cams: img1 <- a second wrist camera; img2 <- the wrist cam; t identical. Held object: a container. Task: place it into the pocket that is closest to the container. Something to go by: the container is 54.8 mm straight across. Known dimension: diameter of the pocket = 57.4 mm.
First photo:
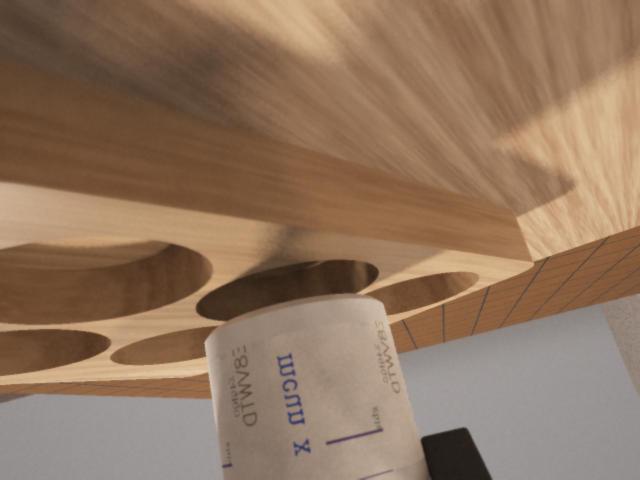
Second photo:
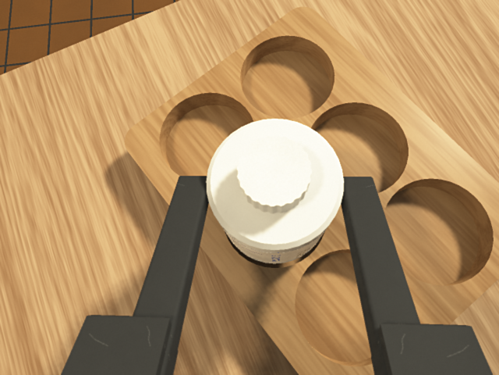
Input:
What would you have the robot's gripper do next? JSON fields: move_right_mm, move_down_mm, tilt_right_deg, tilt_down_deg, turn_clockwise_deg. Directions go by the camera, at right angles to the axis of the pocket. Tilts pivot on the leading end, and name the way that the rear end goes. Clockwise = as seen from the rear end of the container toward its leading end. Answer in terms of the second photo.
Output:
{"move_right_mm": 0.0, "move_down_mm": 0.1, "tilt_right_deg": 0, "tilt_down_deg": 0, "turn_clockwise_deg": 0}
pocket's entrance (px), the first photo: (289, 294)
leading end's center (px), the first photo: (294, 321)
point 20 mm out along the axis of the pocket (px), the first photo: (302, 358)
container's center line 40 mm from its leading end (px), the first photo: (323, 460)
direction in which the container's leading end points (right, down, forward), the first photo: [-0.21, -0.91, 0.35]
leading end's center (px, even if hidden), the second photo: (274, 211)
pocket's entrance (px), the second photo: (274, 215)
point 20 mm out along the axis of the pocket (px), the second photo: (274, 206)
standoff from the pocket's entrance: 8.5 mm
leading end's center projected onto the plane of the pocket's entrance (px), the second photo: (274, 214)
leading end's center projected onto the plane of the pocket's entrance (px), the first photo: (289, 294)
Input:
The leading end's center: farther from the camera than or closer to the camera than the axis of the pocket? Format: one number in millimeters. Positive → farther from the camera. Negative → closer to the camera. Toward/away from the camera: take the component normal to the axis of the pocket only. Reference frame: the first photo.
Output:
0.1
